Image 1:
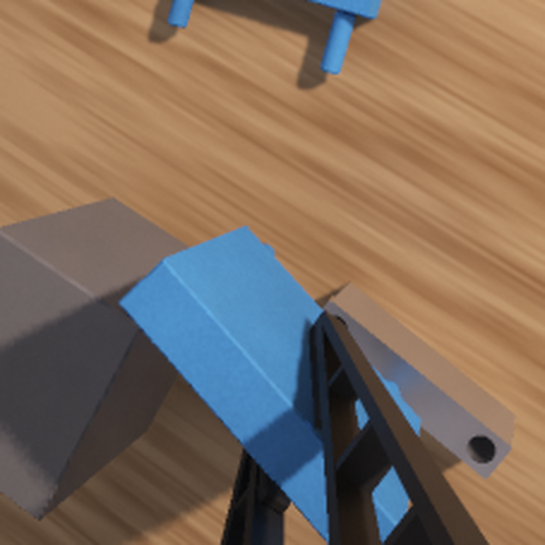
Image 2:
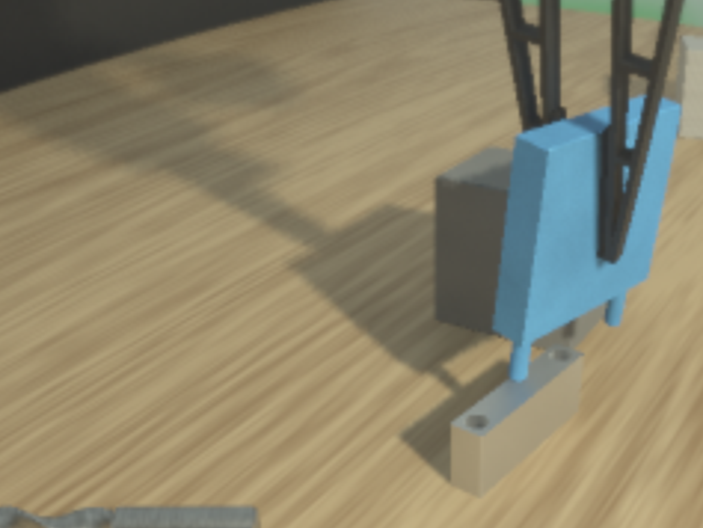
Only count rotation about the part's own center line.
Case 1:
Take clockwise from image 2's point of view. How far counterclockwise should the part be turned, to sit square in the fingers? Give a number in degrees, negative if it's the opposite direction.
10

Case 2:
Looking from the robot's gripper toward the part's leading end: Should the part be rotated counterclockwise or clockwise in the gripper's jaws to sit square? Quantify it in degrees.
Counterclockwise, 10°
